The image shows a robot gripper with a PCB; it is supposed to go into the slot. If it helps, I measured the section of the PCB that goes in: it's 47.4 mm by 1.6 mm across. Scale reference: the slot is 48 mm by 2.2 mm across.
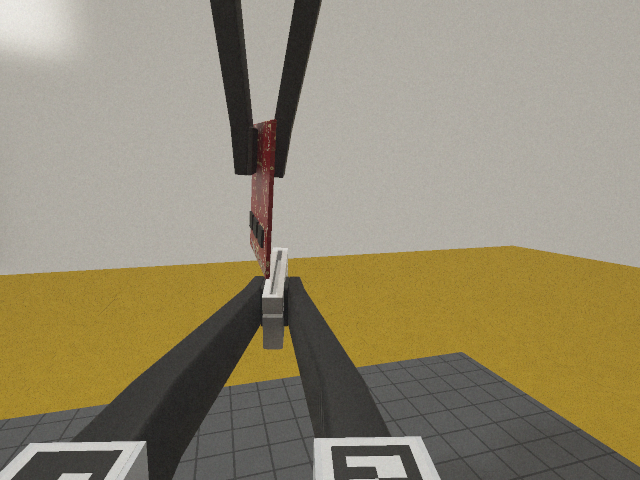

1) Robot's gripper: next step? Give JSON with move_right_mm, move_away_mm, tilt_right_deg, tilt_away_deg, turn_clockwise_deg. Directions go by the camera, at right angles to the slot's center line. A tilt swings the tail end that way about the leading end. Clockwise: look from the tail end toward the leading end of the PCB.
{"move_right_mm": 7.9, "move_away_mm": 2.7, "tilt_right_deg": -3, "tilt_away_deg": -4, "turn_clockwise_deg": 15}

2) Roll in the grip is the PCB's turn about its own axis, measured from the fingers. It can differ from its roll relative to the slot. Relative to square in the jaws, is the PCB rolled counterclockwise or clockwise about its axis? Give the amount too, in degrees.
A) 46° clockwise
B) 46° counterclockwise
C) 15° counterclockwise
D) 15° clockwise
C

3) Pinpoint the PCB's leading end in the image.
[258, 259]

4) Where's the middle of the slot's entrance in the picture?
[277, 268]

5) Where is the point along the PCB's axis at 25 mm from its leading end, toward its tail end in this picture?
[260, 201]

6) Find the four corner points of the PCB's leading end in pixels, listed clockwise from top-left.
[250, 244], [253, 244], [269, 278], [265, 278]

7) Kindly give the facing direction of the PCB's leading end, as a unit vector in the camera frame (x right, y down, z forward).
[-0.08, 0.97, 0.25]

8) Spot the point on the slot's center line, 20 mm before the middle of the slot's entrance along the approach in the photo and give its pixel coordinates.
[276, 225]

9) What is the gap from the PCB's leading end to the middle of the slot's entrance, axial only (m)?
0.0059

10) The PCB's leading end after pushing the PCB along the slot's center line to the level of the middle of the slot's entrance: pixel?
[258, 271]
